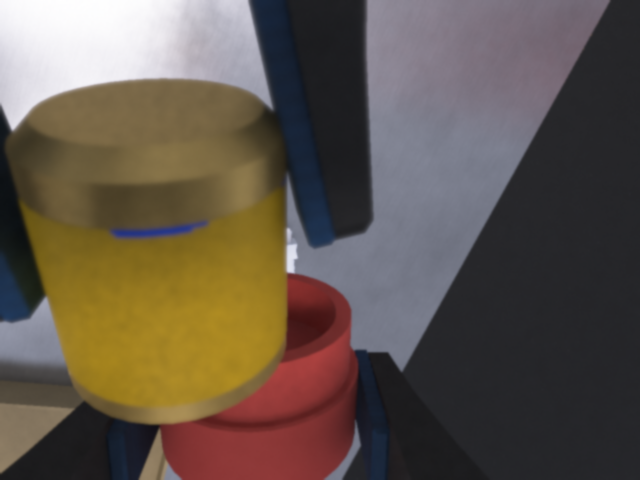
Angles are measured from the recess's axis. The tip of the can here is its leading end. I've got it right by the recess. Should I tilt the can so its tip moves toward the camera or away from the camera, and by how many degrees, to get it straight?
Tip toward the camera, 9°

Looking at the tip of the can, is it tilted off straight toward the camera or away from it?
Away

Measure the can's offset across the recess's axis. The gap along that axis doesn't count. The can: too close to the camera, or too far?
Too close

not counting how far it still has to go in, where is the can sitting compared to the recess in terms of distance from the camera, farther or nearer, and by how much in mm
nearer, 26.0 mm

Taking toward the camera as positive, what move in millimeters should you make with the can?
-26.0 mm

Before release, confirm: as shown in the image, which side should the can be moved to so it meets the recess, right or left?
Right

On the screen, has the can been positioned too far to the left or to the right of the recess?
It has been positioned too far to the left.
